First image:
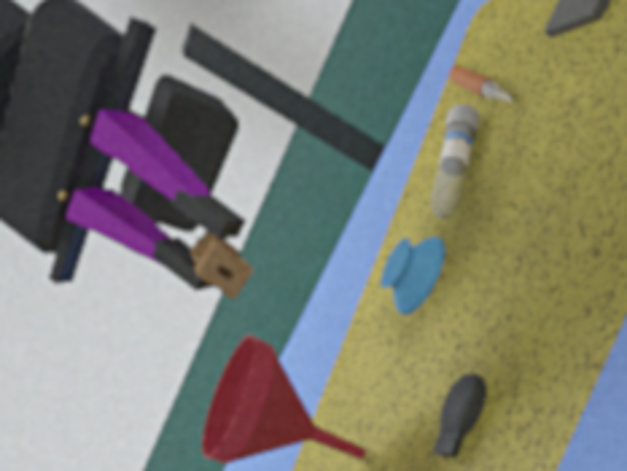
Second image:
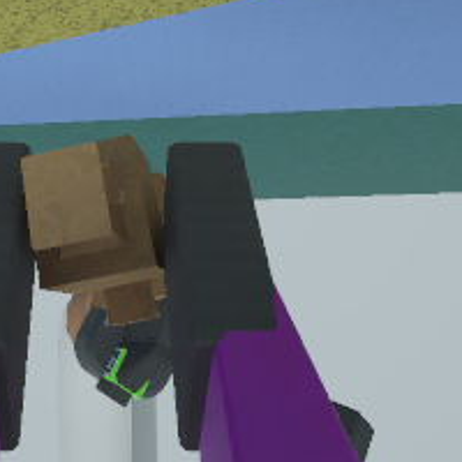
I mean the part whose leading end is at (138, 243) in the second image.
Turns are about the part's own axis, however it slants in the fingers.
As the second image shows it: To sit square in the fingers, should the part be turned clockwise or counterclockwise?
clockwise
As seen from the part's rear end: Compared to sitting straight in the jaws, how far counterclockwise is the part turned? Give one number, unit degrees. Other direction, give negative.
+10
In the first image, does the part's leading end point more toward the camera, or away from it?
toward
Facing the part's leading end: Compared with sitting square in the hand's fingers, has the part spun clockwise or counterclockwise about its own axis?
clockwise
